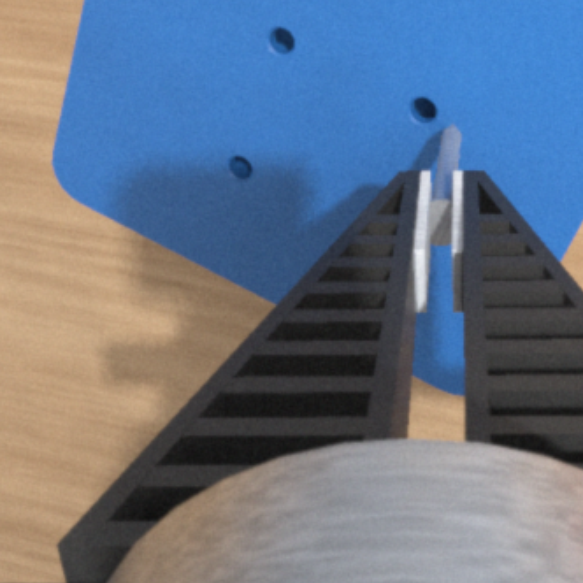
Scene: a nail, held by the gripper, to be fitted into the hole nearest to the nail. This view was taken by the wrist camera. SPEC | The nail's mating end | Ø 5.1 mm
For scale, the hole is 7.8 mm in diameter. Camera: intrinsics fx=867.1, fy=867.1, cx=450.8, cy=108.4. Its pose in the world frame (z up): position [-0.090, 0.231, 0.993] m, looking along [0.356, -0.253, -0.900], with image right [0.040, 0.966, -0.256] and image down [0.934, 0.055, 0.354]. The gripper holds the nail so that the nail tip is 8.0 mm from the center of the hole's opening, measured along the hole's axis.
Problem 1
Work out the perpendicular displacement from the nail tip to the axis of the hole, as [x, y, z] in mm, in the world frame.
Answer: [-0.4, -11.1, 0.0]

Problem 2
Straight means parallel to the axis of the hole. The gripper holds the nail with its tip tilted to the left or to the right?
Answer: The tip is tilted to the left.

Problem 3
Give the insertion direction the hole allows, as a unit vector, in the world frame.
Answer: [0.00, 0.00, -1.00]

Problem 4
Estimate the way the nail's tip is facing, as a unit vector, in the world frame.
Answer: [-0.01, -0.20, -0.98]

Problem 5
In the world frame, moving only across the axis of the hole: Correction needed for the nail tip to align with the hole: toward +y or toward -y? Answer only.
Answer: -y

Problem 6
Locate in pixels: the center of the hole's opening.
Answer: x=422, y=111

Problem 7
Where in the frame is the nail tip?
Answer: x=452, y=125

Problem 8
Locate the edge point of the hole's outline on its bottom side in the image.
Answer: x=422, y=124

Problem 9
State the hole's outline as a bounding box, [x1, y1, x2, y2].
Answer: [409, 98, 435, 124]

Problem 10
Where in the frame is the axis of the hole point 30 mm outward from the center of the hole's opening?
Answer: x=388, y=153

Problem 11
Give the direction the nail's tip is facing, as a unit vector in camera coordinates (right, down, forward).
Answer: [0.05, -0.37, 0.93]

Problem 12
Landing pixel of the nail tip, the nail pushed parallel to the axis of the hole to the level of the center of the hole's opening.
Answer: x=460, y=114
